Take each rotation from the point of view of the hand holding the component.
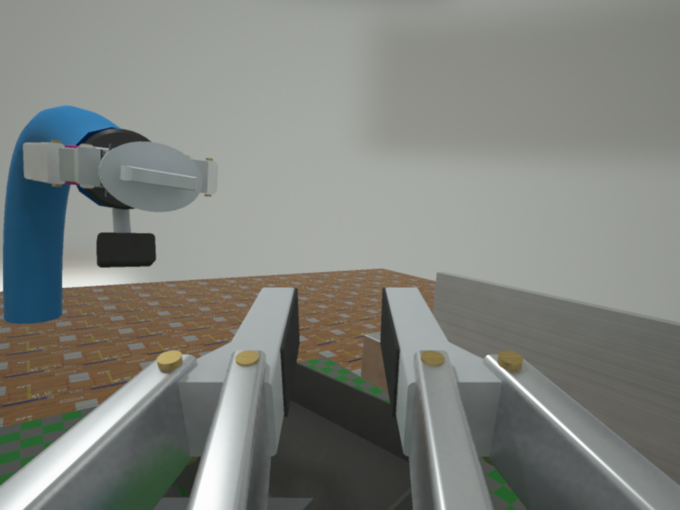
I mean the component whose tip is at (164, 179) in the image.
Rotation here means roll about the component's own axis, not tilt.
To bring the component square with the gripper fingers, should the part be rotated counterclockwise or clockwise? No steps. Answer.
Clockwise
